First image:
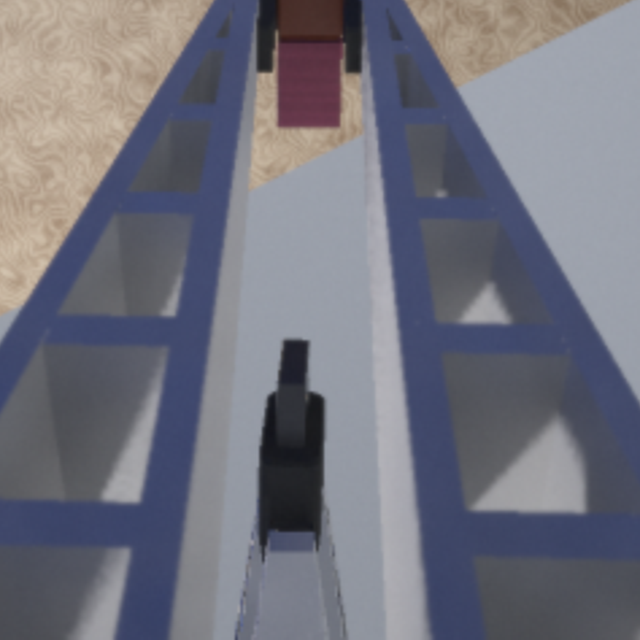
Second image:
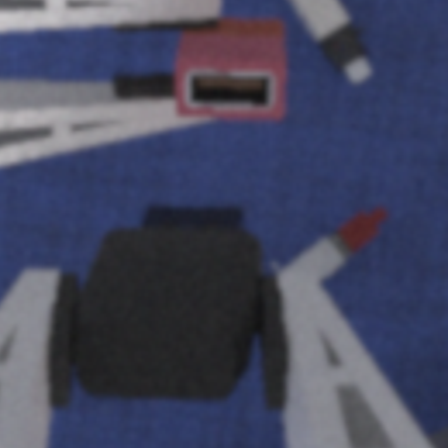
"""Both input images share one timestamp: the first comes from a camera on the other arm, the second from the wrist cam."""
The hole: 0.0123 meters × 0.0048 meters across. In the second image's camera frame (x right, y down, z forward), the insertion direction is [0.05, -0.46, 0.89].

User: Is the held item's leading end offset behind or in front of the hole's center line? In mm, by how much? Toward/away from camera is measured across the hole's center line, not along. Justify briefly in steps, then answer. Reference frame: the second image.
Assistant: The second image: leading end at [195, 222], hole at [230, 90]
The first image: leading end at [294, 360], hole at [308, 102]
Let g be the gap along the axis, d the offset away from the second image's camera, and s the offset to the right in the second image
s ≈ -3.1 mm
In the second image it looks 16.3 mm out along the axis: 0.33 g + 0.94 d + 0.02 s = 16.3
In the first image it looks 41.1 mm out along the axis: 0.9 g + 0.03 d - 0.43 s = 41.1
Solving: g = 44.1 mm, d = 1.9 mm
So: behind, 1.9 mm

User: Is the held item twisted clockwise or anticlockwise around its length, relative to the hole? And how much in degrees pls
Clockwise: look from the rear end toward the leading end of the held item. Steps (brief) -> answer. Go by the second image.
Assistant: Across its leading end, its midline runs from [147, 221] to [244, 222]
Matched to the hole, that would run from [147, 218] to [244, 225]
So it's rolled about 4° anticlockwise
So: anticlockwise, 4°

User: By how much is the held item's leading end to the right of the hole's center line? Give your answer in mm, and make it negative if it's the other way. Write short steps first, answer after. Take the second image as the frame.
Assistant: Leading end at [195, 222], hole at [230, 90]
Gap along the axis ≈ 44.1 mm
Pushed straight in, it lands at [208, 100]
Its miss has a component of 20.3 px to the left
Scale that way ≈ 6.58 px/mm
Offset = 20.3 / 6.58 = 3.1 mm
So: -3.1

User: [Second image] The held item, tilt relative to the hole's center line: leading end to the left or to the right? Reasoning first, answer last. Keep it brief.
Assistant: Leading end at [195, 222]
30 mm back along its center line: [159, 343]
If it were straight, that would be at [182, 344]
The difference has a component of 22.9 px to the left
At about 9.68 px/mm, that's 22.9 / 9.68 = 2.4 mm
Its rear end leans asin(2.4 / 30) = 5° that way, so its leading end points to the right
So: right
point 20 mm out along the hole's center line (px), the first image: [306, 219]
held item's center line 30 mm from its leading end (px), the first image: [292, 515]
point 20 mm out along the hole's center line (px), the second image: [226, 138]
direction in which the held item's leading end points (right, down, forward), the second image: [0.13, -0.46, 0.88]
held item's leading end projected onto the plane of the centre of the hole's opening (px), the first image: [296, 112]
